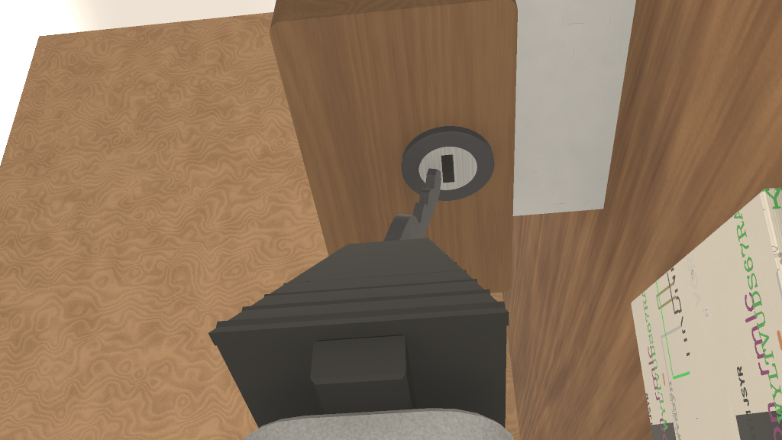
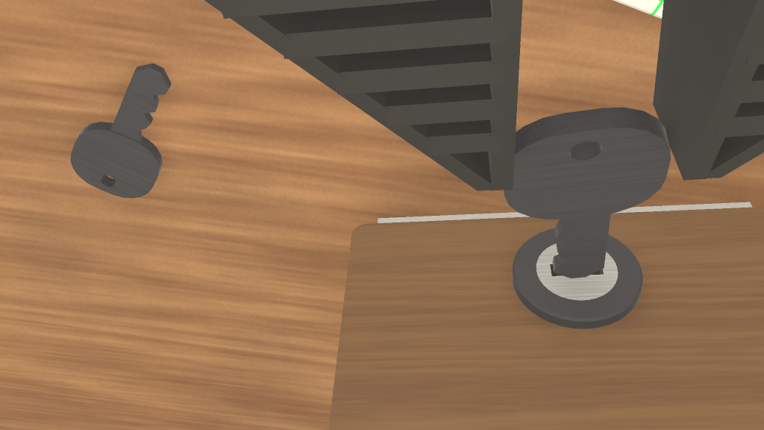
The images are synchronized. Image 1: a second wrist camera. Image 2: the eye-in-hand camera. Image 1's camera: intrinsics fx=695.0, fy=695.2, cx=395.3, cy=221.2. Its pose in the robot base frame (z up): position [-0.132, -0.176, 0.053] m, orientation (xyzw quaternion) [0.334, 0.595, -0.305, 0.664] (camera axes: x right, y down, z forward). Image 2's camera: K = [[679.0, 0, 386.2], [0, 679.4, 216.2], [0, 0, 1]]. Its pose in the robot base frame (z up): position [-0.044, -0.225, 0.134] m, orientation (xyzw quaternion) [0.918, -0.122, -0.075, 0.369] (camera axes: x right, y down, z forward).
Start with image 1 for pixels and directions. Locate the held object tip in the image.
x=436, y=175
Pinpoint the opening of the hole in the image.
x=448, y=168
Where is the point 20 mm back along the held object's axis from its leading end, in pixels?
x=416, y=228
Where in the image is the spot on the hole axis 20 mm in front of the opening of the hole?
x=453, y=228
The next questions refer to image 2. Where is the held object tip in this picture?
x=577, y=272
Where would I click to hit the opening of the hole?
x=576, y=269
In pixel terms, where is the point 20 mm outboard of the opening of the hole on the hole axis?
x=587, y=187
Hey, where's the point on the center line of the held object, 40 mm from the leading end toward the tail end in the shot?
x=583, y=139
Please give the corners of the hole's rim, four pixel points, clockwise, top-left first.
x=549, y=264, x=601, y=262, x=603, y=274, x=551, y=276
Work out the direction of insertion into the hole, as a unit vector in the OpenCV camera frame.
[0.11, 0.72, 0.69]
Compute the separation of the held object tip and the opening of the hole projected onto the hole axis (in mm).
2 mm
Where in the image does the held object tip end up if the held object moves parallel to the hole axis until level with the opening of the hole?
x=576, y=281
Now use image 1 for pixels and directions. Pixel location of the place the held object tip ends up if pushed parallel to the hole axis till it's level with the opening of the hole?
x=436, y=168
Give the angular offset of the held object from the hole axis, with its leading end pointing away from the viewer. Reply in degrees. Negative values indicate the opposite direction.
6
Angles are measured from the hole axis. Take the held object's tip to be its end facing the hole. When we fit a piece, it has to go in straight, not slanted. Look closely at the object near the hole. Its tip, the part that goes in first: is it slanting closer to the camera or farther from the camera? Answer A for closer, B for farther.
B
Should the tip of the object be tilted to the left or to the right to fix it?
The tip should be tilted to the left.
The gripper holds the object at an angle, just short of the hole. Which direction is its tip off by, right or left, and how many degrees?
Right, 16 degrees
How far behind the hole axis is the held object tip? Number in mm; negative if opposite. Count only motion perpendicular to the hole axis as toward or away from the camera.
0
